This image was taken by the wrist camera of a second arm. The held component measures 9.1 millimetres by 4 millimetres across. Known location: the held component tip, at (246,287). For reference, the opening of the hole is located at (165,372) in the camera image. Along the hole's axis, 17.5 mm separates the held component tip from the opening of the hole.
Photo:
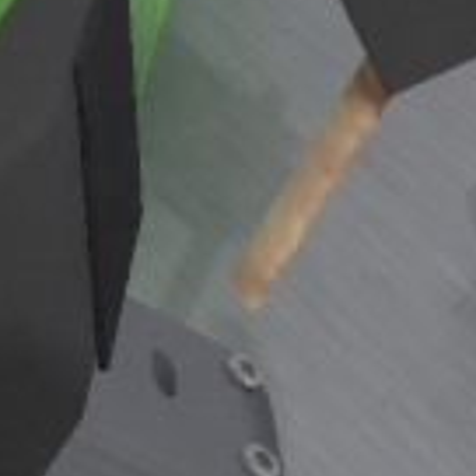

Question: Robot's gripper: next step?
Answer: Tilt the held component's tail end 10 deg to the right and 4 deg further from the camera, pivoting on its leading end. Turn it 3 deg clockwise, as seen from its tail end. Then guide it straight in.
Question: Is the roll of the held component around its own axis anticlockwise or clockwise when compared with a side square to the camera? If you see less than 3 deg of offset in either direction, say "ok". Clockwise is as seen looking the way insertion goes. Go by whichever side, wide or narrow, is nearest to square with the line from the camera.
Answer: Anticlockwise
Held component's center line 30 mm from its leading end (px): (357,108)
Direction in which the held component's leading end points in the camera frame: [-0.50, 0.80, 0.35]
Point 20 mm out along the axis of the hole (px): (258,274)
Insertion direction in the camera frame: [-0.65, 0.70, 0.30]
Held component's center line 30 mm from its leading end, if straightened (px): (393,130)
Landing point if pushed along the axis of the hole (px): (165,373)
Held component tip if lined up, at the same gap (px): (246,286)
